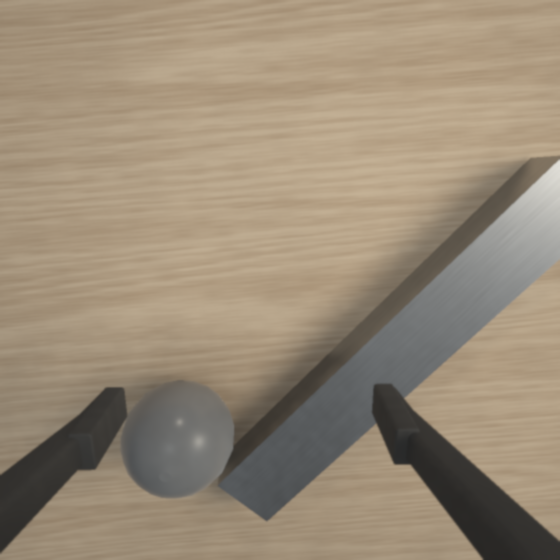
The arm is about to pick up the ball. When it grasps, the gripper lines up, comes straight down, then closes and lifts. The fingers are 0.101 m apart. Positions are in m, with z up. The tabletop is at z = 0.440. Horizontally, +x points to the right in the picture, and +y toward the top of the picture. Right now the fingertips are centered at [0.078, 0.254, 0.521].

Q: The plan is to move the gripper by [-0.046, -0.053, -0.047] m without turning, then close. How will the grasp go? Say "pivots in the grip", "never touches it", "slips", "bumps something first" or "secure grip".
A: secure grip

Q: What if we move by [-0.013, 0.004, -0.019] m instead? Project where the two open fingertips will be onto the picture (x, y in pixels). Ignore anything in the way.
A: [112, 370] and [334, 368]

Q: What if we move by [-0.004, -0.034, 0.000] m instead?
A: [124, 472] and [357, 468]

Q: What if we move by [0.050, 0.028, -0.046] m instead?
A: [252, 301] and [450, 299]

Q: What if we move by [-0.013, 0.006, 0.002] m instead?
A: [91, 390] and [343, 387]

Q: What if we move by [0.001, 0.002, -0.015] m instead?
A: [140, 379] and [366, 376]

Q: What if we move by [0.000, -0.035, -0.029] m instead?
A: [154, 431] and [353, 428]

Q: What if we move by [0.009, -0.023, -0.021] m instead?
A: [164, 420] and [376, 416]

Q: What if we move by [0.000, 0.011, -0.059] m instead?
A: [162, 323] and [346, 322]
